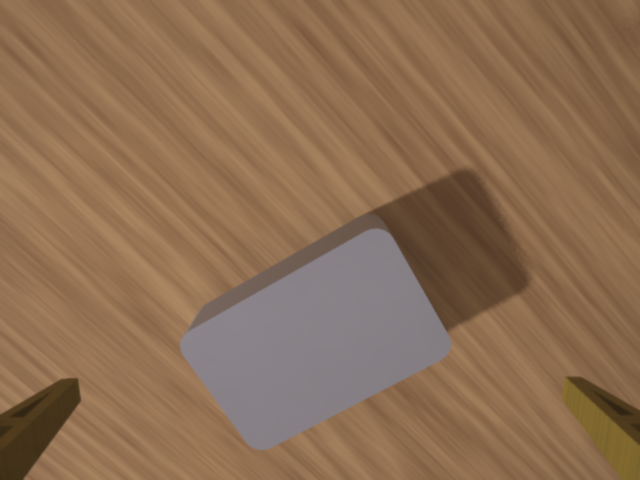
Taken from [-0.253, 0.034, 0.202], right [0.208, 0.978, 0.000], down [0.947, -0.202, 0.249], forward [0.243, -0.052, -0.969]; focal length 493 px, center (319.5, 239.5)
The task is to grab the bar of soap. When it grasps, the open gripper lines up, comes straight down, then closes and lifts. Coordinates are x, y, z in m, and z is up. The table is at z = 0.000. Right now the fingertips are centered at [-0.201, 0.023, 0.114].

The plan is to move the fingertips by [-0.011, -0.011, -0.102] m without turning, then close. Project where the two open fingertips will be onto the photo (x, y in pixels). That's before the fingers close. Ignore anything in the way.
[166, 230] and [411, 229]

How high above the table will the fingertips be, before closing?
0.011 m

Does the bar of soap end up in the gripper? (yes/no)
no

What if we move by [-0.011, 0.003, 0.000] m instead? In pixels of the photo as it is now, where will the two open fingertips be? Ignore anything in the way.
[76, 339] and [574, 337]

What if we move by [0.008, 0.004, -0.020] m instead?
[143, 370] and [540, 368]

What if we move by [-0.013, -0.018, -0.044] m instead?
[76, 276] and [419, 274]

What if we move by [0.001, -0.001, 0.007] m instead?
[59, 416] and [577, 415]

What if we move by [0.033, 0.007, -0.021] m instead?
[184, 452] and [562, 451]

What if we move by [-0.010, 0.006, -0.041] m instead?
[159, 274] and [510, 273]
